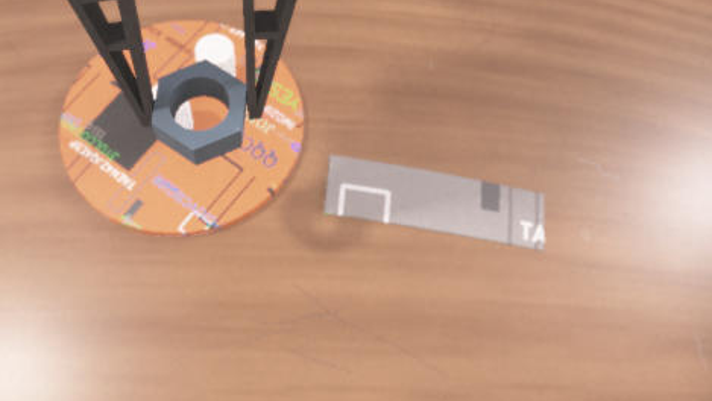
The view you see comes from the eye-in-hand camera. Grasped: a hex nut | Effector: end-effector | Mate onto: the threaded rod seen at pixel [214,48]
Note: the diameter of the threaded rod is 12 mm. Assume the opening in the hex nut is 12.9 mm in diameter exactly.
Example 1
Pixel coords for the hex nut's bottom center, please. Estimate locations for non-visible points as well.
(202, 121)
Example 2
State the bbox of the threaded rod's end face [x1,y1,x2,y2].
[195, 33, 233, 63]
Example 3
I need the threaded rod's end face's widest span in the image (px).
38 px
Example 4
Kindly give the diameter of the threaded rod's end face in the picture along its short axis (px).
30 px
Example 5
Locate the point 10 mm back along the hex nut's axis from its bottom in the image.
(199, 103)
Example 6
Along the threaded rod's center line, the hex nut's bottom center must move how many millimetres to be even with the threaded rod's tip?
34.4 mm
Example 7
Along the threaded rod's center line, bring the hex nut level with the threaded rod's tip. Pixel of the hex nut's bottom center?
(212, 179)
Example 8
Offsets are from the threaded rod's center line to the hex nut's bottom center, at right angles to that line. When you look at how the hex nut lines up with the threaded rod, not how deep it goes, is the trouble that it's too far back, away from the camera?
No
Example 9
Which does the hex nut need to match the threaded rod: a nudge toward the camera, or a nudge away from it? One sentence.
It needs a nudge away from the camera.
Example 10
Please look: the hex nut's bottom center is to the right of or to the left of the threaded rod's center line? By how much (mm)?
Left, 5.4 mm
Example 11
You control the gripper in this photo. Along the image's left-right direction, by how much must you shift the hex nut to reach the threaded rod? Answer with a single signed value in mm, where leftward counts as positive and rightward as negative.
-5.4 mm
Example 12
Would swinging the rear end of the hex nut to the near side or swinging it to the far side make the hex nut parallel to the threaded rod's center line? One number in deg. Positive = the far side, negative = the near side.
5
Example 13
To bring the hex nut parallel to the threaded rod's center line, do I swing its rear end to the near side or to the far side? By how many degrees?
Far side, 5 degrees
